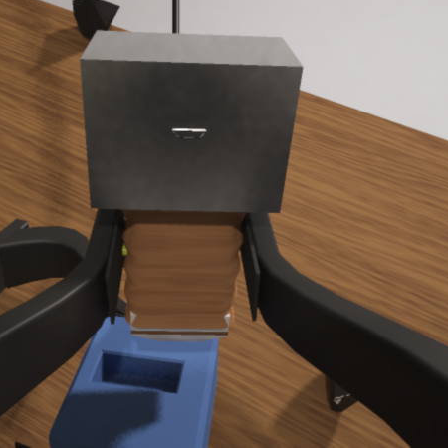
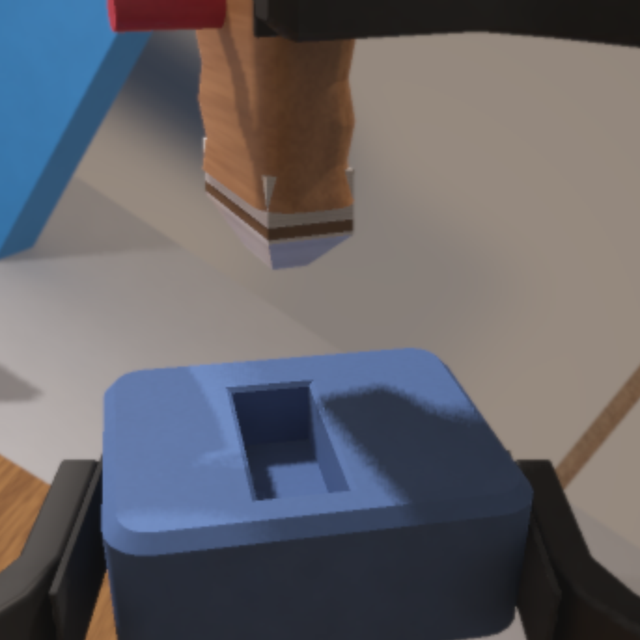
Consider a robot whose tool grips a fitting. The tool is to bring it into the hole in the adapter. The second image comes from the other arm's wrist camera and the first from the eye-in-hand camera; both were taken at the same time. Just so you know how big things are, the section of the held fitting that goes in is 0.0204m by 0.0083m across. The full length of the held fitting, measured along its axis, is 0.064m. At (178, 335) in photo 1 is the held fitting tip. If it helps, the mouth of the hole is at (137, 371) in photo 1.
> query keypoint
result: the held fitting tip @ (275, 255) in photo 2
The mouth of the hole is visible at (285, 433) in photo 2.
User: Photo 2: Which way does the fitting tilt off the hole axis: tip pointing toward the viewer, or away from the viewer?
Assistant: toward

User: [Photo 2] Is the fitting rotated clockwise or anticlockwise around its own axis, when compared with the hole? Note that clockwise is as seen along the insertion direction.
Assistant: anticlockwise

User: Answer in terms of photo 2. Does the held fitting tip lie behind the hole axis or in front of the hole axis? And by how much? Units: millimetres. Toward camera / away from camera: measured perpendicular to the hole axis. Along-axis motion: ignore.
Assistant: behind, 10.7 mm

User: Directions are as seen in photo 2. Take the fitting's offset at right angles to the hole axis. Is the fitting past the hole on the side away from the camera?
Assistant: Yes

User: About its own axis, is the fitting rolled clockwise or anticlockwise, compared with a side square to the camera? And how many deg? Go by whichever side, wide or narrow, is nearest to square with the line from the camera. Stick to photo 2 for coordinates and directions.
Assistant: anticlockwise, 19.1°

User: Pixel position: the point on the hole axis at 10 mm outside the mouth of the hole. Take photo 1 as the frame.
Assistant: (134, 341)

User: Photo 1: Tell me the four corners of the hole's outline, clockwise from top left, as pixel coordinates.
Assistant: (102, 351), (182, 362), (175, 392), (90, 380)

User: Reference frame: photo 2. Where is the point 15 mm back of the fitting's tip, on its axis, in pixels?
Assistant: (271, 102)

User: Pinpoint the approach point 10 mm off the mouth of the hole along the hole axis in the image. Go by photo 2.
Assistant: (284, 343)

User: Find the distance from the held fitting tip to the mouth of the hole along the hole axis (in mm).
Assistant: 14.8 mm

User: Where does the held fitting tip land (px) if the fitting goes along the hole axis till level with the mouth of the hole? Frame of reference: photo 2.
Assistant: (277, 383)

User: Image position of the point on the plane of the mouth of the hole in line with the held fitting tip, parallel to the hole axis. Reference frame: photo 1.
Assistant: (180, 379)
